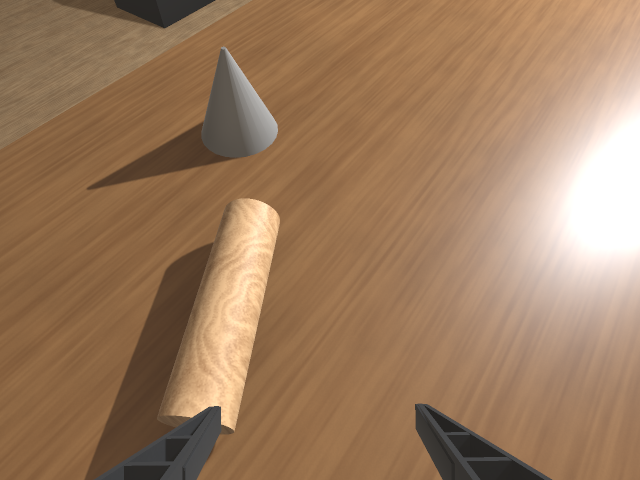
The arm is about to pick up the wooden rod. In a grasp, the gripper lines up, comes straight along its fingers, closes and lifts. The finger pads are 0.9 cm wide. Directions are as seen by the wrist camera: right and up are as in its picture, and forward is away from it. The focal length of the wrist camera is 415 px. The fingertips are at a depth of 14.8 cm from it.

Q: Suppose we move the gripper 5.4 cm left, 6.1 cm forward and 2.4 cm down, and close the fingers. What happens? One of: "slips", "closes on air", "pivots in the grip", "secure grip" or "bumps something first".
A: secure grip

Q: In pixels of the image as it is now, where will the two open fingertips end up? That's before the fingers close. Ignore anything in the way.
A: (142, 413) and (279, 412)

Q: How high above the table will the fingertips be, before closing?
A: 1.0 cm
